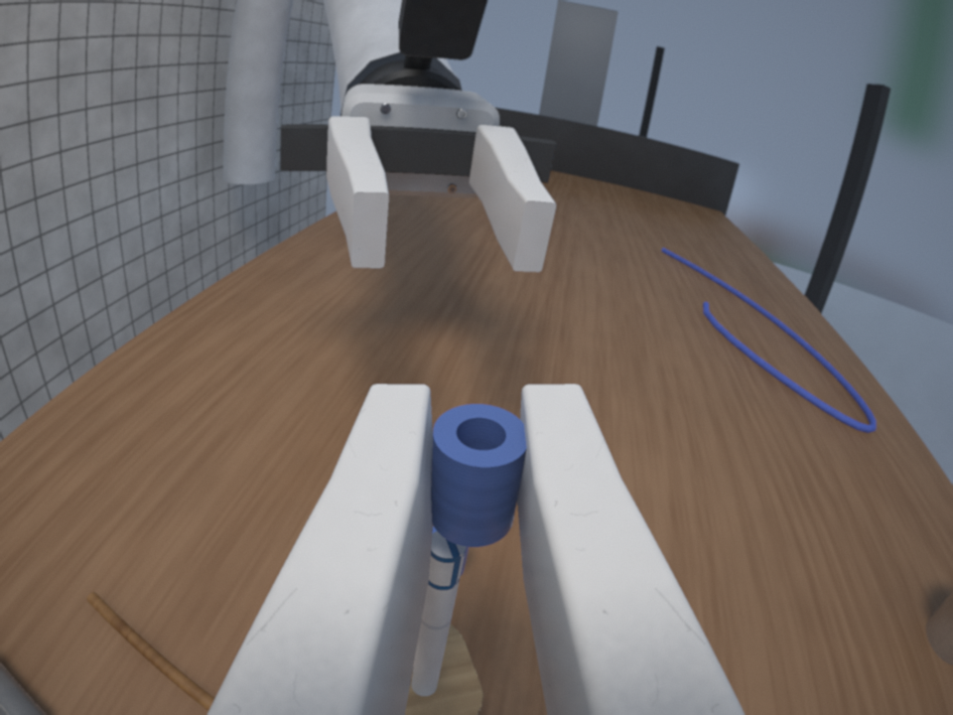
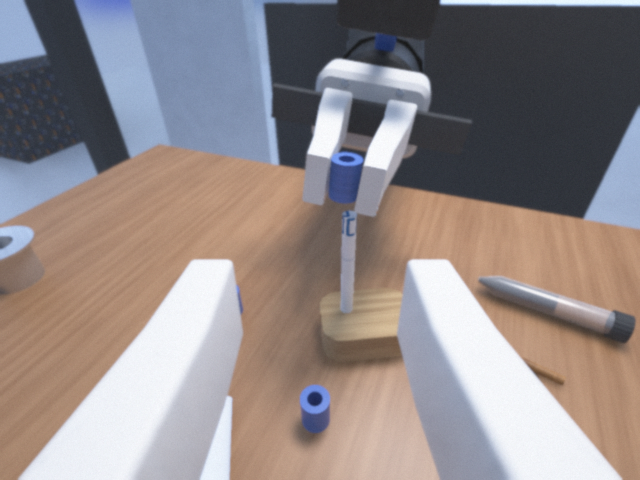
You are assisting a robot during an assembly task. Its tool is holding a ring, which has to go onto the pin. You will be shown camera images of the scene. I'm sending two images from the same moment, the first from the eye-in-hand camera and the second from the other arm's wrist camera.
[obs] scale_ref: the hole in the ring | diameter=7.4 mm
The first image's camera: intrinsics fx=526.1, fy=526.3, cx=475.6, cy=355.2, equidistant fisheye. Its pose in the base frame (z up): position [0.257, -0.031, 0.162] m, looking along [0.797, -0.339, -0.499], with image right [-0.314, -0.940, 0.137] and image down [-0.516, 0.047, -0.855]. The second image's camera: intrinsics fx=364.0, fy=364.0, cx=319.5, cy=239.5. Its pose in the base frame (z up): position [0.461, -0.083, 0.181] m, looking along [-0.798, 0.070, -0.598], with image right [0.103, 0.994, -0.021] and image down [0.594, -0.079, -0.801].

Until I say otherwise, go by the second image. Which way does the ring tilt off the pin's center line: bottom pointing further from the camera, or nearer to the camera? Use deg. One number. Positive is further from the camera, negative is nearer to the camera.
-1

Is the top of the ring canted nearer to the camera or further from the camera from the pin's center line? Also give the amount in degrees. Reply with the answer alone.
further, 1 degree

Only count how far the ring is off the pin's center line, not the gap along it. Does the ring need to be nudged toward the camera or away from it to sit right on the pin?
Toward it

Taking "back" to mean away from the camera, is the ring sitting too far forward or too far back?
too far back

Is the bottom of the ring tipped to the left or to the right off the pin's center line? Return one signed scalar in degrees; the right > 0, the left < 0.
-4

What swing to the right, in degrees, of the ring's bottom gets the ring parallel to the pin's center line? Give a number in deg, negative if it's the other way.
4
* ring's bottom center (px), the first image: (471, 515)
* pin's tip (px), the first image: (447, 543)
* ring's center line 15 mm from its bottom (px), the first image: (479, 451)
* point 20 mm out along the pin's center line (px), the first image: (460, 464)
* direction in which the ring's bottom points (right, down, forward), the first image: [-0.08, 0.84, 0.53]
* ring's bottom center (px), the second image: (343, 196)
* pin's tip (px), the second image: (349, 214)
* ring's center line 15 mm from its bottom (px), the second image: (346, 166)
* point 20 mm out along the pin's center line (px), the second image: (350, 177)
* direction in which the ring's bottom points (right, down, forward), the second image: [-0.04, 0.81, 0.58]
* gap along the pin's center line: 9 mm
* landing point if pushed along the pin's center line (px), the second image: (343, 212)
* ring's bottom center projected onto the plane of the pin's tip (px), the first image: (465, 548)
